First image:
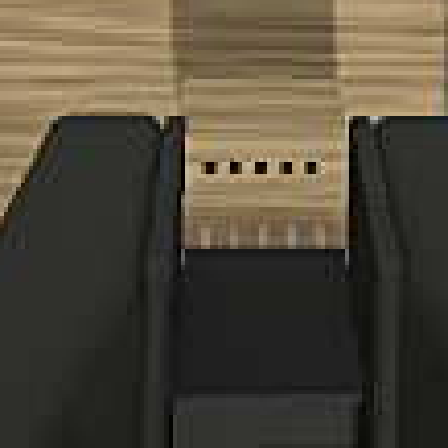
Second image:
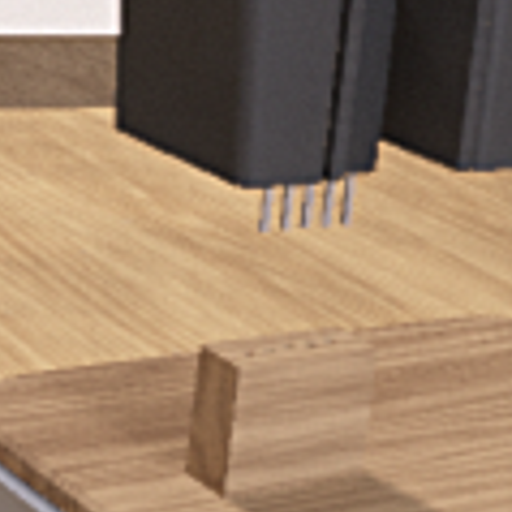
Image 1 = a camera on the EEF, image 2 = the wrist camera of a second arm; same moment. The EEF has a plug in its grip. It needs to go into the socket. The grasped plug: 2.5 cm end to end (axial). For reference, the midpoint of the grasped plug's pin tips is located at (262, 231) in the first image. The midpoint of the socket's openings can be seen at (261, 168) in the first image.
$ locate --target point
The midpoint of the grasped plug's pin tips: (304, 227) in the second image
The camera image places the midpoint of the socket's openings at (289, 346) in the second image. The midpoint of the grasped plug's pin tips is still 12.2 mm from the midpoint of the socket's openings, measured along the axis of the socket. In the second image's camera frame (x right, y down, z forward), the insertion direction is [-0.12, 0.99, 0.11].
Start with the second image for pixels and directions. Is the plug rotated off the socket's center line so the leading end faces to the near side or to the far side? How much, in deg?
0.5° to the near side
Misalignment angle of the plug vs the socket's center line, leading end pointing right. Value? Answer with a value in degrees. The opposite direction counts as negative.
+0.3
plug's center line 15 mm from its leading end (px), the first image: (264, 334)
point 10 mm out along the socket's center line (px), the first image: (262, 220)
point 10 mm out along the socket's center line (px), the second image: (301, 249)
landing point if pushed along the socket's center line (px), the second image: (290, 346)
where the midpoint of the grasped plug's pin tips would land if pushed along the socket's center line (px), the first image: (261, 166)
